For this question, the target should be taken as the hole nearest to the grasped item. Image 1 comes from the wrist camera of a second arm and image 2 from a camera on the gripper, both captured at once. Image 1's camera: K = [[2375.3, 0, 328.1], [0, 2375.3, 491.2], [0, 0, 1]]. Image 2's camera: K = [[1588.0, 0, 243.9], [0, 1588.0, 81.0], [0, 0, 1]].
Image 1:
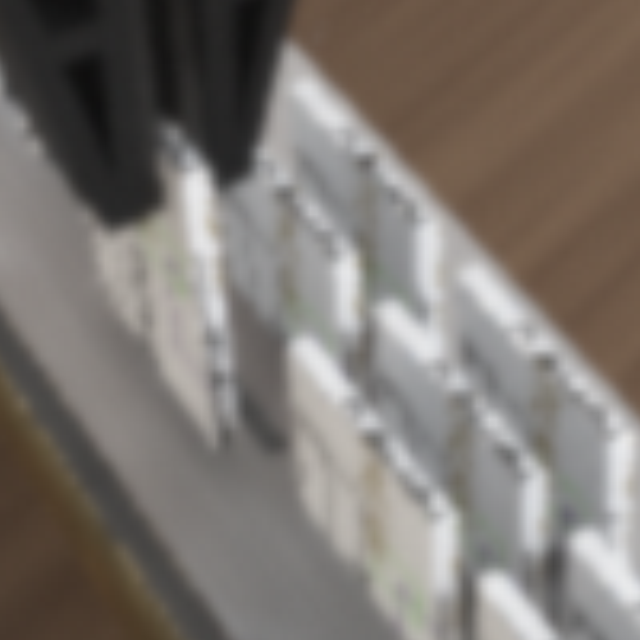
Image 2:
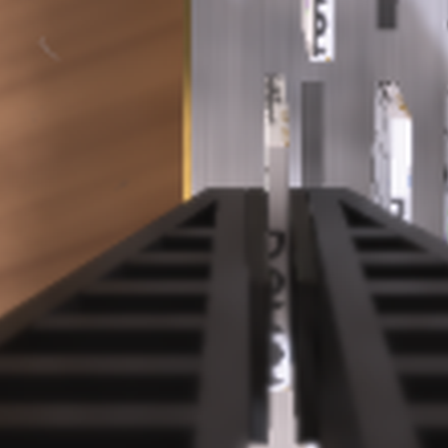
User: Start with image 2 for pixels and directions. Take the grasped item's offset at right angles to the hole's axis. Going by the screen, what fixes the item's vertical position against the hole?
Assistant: Bring it lower
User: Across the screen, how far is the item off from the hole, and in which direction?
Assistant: 4 mm to the left
